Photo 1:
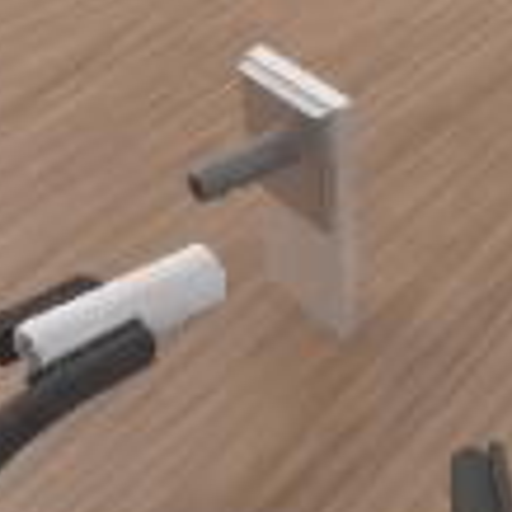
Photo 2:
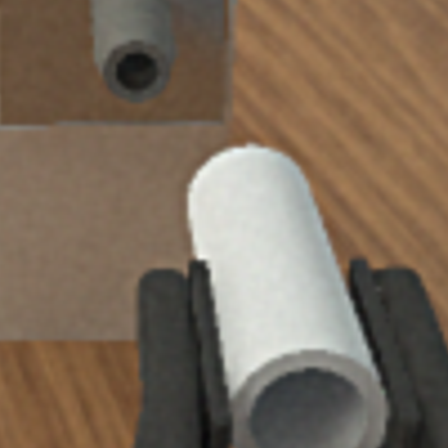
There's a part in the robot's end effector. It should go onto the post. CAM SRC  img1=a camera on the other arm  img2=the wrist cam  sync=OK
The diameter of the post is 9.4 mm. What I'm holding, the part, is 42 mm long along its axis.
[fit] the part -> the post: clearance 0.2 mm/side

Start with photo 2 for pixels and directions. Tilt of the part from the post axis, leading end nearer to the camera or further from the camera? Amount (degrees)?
Further, 3°

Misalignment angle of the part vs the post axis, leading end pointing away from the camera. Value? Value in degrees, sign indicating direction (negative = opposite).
3

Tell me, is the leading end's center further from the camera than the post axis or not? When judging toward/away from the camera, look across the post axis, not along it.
Yes

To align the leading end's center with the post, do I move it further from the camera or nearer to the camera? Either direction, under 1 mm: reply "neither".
Nearer
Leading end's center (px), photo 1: x=209, y=272
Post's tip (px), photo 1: x=195, y=188
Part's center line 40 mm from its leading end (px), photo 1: x=39, y=353
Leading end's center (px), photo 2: x=248, y=201
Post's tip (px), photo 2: x=136, y=71
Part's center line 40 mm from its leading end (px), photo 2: x=304, y=406
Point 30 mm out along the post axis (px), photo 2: x=150, y=206
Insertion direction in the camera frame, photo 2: [-0.01, -0.39, 0.92]
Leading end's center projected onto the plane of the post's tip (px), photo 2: x=242, y=173
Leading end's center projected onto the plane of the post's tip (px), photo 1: x=233, y=259

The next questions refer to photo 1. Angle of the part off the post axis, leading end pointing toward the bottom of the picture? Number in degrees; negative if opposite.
2

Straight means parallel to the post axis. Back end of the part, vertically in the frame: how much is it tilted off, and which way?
2°, up
